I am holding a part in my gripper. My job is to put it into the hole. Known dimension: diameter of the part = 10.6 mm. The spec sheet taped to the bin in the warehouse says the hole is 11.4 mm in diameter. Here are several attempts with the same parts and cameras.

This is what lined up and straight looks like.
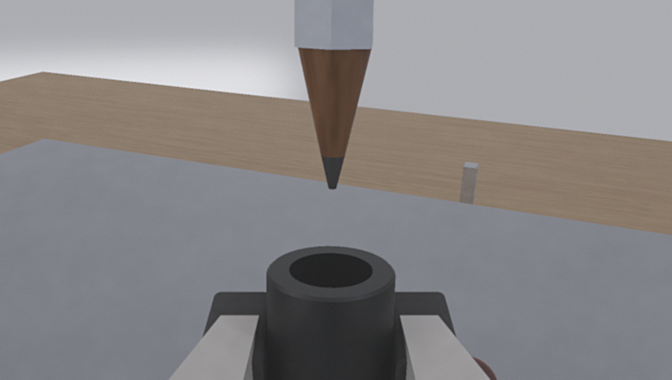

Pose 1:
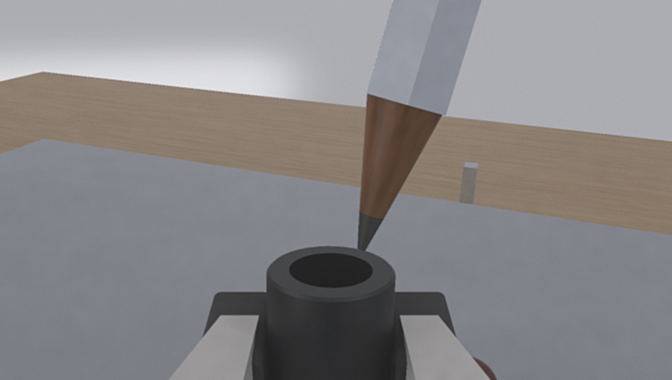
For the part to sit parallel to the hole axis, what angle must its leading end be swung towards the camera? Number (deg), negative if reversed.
-7
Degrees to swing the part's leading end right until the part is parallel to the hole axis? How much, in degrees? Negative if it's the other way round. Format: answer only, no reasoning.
14
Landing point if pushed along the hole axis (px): (359, 296)

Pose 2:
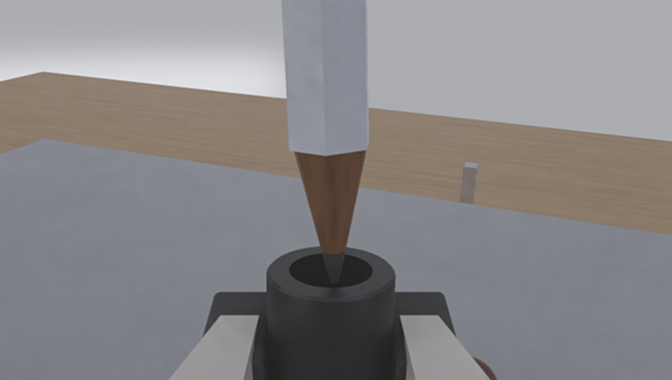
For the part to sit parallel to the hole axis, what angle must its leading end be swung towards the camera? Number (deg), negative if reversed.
0
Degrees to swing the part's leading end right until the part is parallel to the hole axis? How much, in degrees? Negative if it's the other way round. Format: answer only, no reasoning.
-3
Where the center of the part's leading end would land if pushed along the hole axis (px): (334, 282)
